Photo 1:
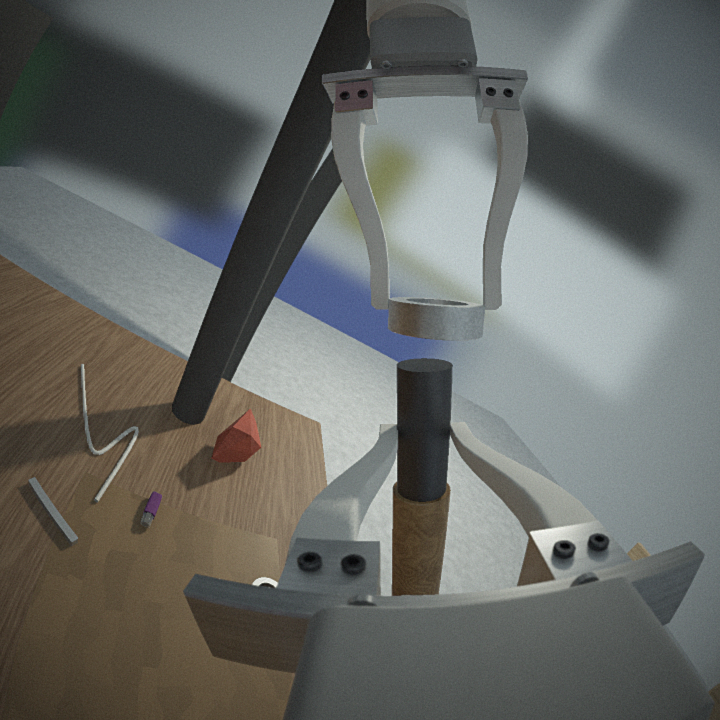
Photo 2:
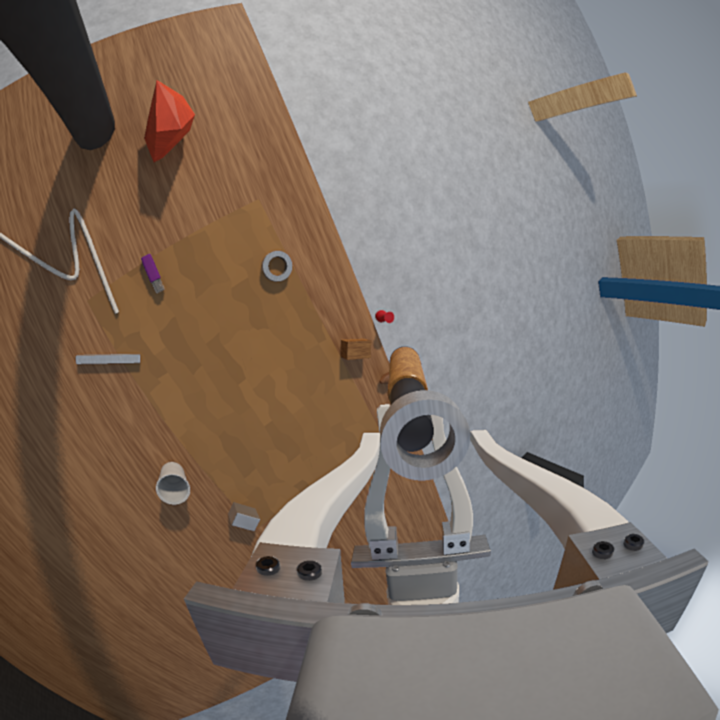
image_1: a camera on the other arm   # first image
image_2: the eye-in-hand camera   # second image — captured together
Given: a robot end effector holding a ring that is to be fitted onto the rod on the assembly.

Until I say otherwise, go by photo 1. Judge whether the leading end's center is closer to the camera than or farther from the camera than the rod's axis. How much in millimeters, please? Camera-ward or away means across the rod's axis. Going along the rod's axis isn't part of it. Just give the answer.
6.7 mm farther
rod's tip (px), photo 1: [424, 364]
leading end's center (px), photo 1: [435, 331]
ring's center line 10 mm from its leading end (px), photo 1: [436, 307]
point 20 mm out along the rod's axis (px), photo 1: [424, 314]
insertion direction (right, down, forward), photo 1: [0.03, 0.98, 0.22]
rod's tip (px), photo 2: [411, 432]
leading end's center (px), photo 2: [422, 430]
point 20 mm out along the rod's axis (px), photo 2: [413, 450]
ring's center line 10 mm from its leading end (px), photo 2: [425, 440]
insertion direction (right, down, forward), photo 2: [0.08, -0.22, 0.97]
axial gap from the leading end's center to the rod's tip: 12.5 mm
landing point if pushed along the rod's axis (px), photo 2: [420, 419]
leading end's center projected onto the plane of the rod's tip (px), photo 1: [435, 360]
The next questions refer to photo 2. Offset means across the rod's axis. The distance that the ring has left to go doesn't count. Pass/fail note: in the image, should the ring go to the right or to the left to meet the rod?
To the left
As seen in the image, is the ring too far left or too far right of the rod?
Too far right
